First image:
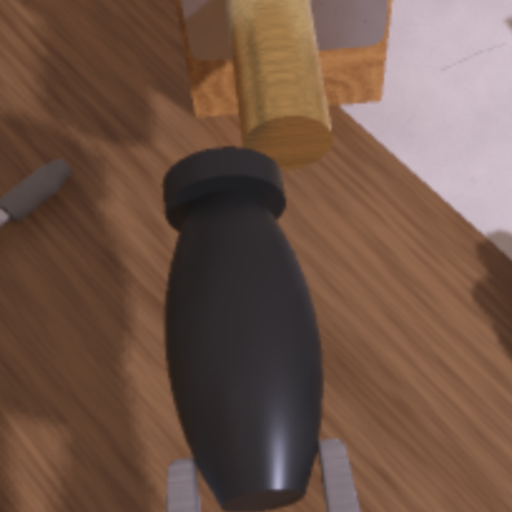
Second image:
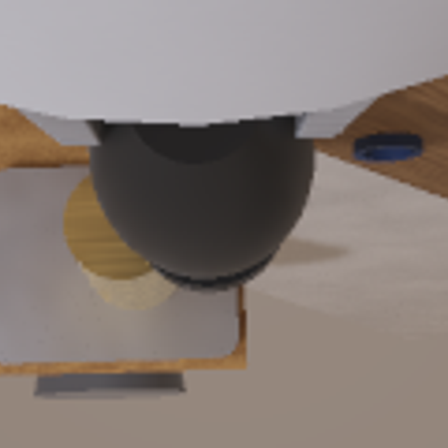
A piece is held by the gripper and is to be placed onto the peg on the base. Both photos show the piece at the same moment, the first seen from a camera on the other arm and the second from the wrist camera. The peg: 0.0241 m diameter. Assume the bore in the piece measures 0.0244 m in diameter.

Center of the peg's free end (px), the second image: (121, 221)
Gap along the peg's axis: 10.5 mm

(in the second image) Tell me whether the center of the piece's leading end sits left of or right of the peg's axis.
Right

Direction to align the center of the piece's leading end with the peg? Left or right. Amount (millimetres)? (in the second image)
18.1 mm left
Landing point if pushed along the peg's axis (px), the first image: (219, 148)
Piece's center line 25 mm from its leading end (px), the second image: (206, 189)
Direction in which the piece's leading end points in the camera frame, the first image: [-0.17, -0.88, 0.45]
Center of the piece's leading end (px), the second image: (209, 216)
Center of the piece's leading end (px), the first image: (222, 181)

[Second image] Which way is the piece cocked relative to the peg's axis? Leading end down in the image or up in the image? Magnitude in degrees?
0°

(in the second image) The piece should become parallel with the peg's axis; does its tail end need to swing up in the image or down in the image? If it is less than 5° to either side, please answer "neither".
neither
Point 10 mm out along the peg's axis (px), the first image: (292, 175)
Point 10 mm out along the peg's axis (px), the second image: (118, 212)
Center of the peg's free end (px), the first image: (287, 144)
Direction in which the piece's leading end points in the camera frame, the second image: [0.01, 0.21, 0.98]
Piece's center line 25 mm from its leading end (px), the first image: (233, 267)

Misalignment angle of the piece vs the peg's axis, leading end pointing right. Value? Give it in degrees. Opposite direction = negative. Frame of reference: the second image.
1
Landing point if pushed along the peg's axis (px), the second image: (209, 225)
